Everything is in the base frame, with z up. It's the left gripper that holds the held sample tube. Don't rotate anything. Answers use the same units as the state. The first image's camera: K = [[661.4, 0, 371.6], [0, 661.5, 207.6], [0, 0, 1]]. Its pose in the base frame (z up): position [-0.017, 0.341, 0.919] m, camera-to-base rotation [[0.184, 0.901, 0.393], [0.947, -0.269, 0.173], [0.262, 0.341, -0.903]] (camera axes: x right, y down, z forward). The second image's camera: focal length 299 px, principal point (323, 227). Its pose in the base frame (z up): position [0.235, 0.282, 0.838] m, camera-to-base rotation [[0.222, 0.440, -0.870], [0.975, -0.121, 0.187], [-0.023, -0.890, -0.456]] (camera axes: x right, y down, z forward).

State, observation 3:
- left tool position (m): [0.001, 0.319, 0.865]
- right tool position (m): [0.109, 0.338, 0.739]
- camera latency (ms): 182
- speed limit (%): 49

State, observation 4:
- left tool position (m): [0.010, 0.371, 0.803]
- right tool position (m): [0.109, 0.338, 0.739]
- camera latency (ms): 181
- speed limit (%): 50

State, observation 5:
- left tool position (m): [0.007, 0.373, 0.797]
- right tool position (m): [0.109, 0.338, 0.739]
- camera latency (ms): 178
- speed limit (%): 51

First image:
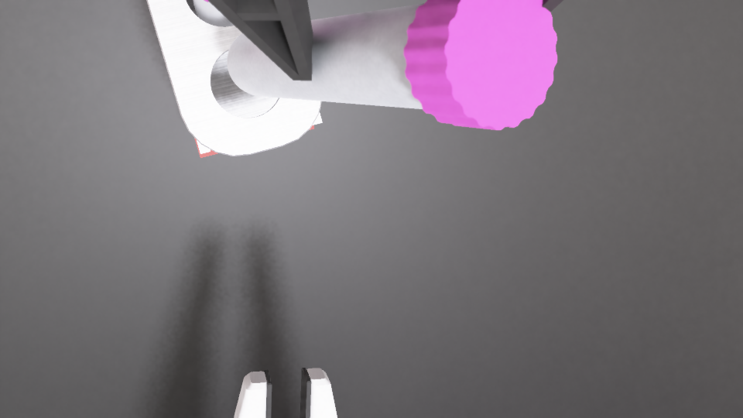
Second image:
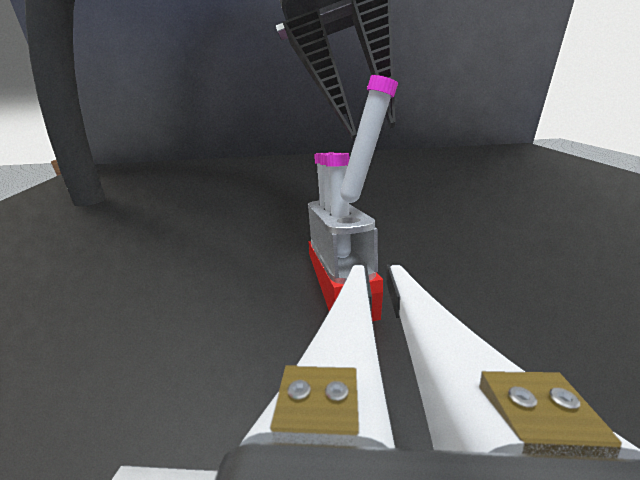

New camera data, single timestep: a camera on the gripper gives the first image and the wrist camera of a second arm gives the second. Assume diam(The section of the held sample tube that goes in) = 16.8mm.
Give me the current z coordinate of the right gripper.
0.739
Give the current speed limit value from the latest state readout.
51%
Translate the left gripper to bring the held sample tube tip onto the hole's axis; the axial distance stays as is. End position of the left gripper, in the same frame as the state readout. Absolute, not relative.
[0.011, 0.372, 0.798]
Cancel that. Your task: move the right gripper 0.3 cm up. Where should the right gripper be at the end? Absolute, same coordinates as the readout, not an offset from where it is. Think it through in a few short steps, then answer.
Now at [0.109, 0.338, 0.739]
Move by [0.000, 0.000, 0.003]
x: 0.109 + 0.000 = 0.109
y: 0.338 + 0.000 = 0.338
z: 0.739 + 0.003 = 0.742
=> [0.109, 0.338, 0.742]
